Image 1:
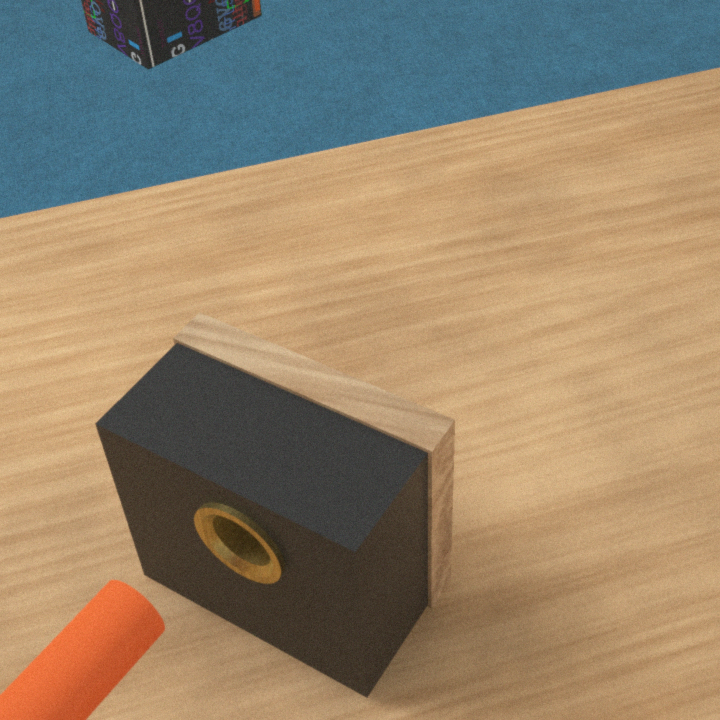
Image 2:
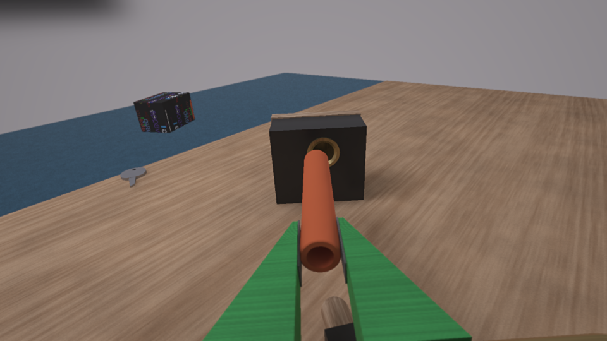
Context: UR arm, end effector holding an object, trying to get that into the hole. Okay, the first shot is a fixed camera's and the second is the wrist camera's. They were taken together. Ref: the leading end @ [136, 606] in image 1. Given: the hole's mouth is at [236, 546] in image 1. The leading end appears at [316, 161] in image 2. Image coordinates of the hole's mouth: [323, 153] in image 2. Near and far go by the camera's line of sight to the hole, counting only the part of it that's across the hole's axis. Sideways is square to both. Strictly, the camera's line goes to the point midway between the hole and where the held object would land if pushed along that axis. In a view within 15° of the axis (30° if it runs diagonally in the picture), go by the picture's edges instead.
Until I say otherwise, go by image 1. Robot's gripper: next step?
Swing the object's rear end 2.1 degrees right, pivoting on its leading end. Move the object 8.9 mm right and 2.4 mm away from the camera. Then push it straight in.
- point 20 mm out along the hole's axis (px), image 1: [185, 609]
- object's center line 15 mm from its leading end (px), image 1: [89, 657]
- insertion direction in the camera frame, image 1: [0.53, -0.62, 0.58]
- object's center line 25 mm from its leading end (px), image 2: [316, 176]
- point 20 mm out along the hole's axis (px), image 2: [325, 164]
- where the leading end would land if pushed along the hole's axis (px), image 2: [314, 146]
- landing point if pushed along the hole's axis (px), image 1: [210, 519]
